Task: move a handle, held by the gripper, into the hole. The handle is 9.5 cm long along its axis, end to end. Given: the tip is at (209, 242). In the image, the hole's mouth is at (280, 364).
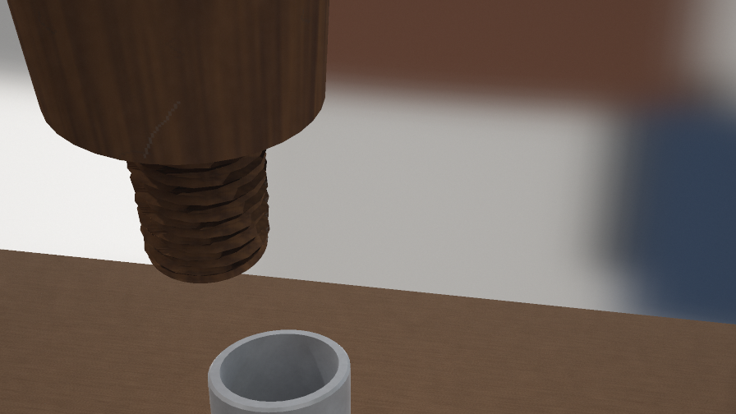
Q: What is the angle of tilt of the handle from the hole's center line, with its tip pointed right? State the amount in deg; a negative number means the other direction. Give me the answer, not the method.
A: 0

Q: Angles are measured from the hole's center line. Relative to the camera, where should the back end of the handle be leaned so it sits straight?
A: Away from the camera

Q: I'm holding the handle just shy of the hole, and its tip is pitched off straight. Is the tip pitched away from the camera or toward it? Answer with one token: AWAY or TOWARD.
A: AWAY

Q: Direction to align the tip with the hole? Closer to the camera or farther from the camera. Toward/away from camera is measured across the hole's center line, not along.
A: farther

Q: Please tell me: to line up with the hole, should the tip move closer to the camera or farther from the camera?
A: farther

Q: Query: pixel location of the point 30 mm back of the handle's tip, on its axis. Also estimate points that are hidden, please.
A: (182, 21)

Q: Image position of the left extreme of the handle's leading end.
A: (151, 246)

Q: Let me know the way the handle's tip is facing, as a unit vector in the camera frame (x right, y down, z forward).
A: [-0.09, 0.76, 0.64]

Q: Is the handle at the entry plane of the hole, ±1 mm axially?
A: no

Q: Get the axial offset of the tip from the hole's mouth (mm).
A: 21 mm

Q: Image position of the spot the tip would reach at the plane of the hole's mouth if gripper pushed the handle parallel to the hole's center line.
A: (221, 377)

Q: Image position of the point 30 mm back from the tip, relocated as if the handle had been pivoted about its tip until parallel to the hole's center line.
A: (187, 0)

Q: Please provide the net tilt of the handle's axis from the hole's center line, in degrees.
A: 22°
